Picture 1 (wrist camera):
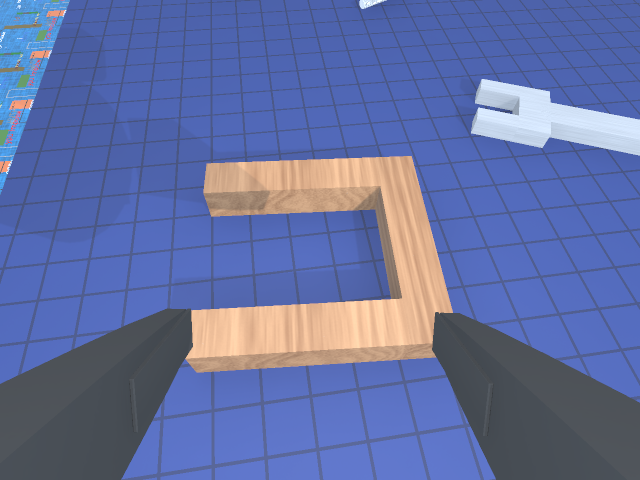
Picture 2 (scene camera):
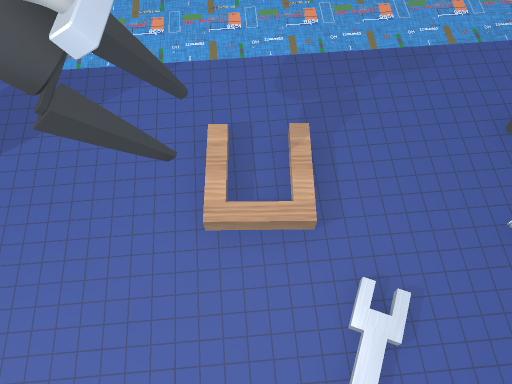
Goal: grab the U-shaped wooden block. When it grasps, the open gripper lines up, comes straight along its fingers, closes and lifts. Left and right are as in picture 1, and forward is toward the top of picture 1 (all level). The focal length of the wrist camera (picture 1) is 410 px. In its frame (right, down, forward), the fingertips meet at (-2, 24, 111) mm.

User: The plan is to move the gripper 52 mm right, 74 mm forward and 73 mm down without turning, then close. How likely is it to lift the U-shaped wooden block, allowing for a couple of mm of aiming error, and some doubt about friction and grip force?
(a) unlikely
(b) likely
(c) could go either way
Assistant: b

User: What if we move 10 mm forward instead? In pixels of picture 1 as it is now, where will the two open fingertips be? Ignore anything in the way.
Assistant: (198, 292) and (428, 296)

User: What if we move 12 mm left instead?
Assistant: (148, 327) and (390, 330)
